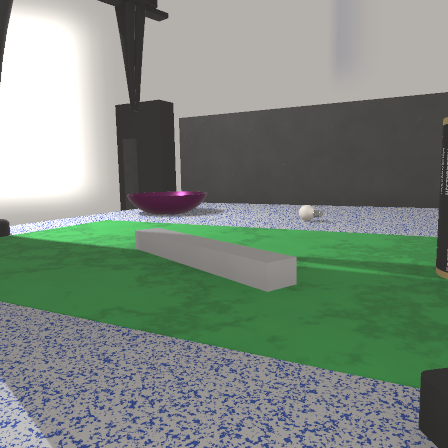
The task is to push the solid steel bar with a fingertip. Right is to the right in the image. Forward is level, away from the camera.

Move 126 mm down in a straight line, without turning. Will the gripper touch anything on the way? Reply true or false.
false
